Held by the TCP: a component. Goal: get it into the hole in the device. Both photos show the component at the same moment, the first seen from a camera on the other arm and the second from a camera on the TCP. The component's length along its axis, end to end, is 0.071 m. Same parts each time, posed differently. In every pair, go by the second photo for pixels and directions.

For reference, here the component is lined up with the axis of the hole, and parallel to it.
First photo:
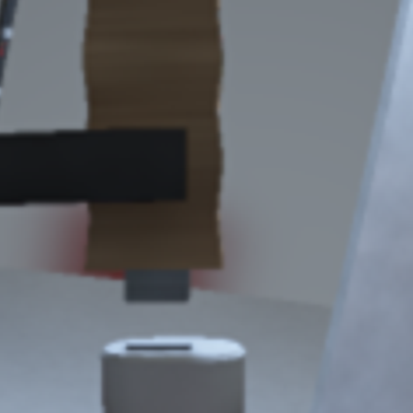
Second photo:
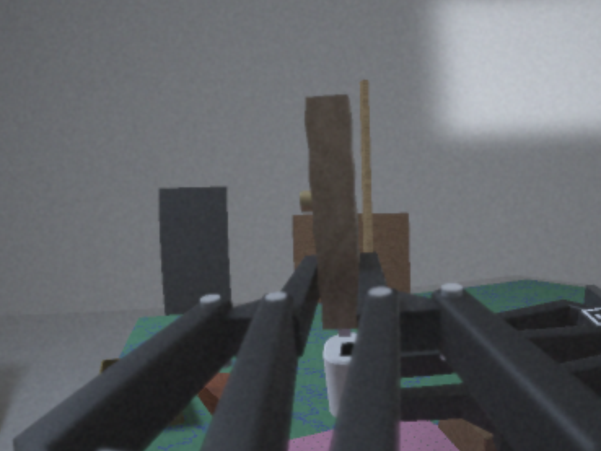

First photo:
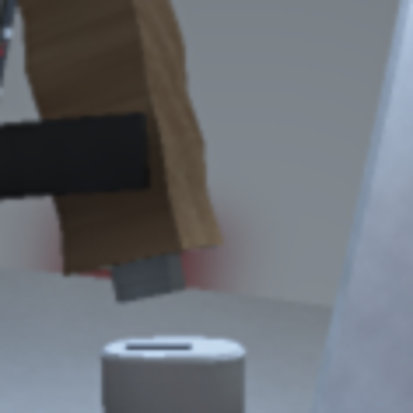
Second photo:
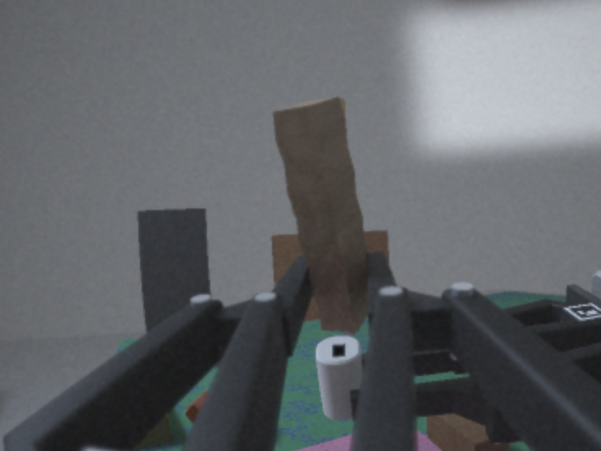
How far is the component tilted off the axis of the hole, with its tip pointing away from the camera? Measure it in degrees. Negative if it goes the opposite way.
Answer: 11
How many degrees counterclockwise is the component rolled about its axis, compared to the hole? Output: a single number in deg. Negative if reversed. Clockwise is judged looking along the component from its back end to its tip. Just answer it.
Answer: -24
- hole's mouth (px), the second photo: (338, 350)

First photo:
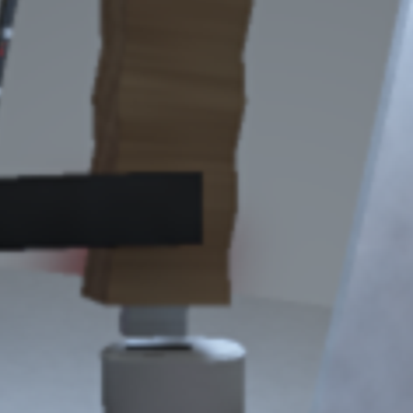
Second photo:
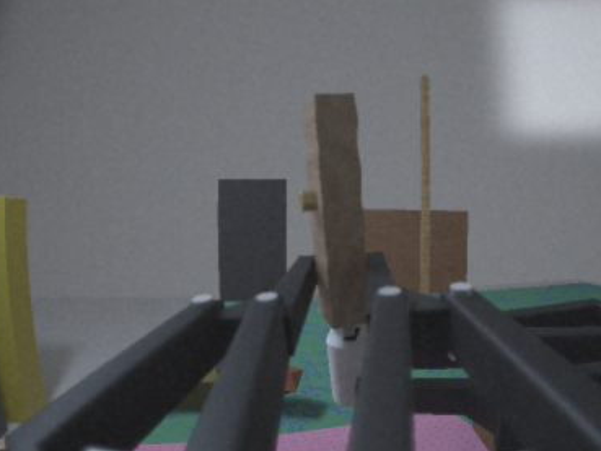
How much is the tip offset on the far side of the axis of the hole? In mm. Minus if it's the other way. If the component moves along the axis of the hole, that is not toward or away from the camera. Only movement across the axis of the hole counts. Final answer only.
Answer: -0.6
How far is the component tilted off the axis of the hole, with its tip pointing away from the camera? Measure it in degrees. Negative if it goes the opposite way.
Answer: -4
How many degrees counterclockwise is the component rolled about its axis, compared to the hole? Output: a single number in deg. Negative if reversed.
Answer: 27
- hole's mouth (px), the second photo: (351, 334)

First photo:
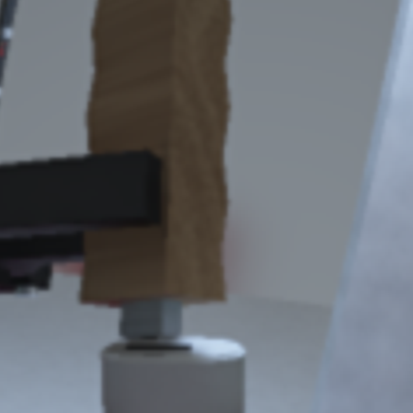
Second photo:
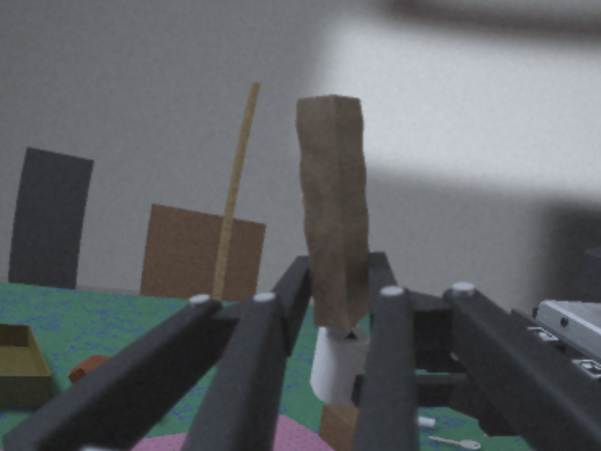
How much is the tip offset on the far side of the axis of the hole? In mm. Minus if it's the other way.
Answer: -1.6
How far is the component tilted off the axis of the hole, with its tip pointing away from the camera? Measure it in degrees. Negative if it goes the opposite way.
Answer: 4
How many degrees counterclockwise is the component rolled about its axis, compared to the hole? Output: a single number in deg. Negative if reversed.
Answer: -41
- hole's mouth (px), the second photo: (347, 332)
